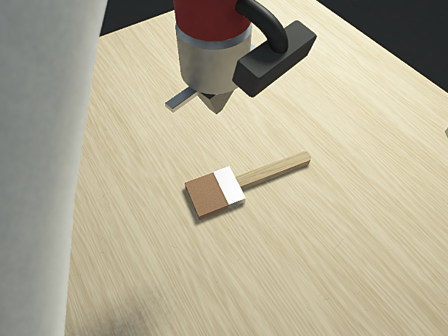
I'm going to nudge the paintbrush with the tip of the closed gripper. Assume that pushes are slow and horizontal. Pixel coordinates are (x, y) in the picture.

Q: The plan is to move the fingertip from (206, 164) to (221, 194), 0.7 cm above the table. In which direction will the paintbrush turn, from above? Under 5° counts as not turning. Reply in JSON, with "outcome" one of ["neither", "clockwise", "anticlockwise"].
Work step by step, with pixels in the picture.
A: In the picture, it goes mostly down.
The center of mass is at (237, 183).
The push's line passes left of the center of mass.
Pushing down, left of the center of mass, turns it counterclockwise.
Answer: {"outcome": "anticlockwise"}
